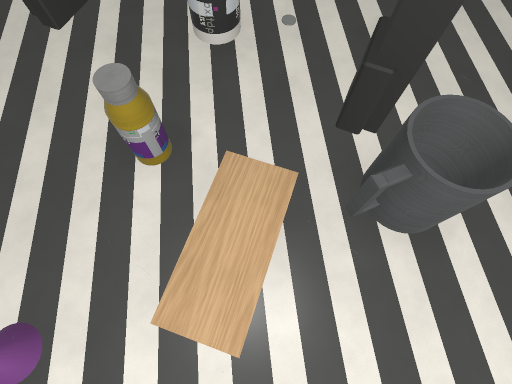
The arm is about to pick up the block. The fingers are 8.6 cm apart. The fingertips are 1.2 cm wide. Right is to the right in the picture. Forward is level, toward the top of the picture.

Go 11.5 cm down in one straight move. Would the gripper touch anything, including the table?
No
